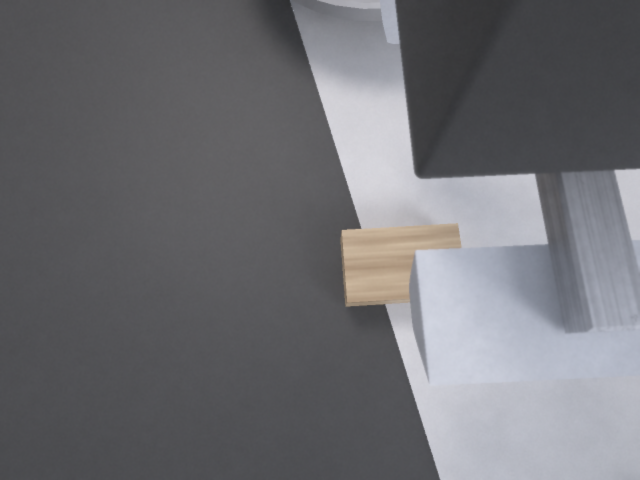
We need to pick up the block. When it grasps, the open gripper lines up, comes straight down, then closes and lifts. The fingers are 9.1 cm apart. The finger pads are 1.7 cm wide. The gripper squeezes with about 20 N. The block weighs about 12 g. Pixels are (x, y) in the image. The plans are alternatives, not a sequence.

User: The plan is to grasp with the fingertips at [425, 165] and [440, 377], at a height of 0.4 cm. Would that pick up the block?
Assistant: Yes.

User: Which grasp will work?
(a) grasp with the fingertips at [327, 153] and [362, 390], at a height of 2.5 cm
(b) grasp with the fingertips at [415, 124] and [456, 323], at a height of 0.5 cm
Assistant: (b)

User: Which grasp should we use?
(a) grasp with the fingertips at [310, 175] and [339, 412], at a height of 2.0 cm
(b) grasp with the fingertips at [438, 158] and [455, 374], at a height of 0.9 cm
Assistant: (b)
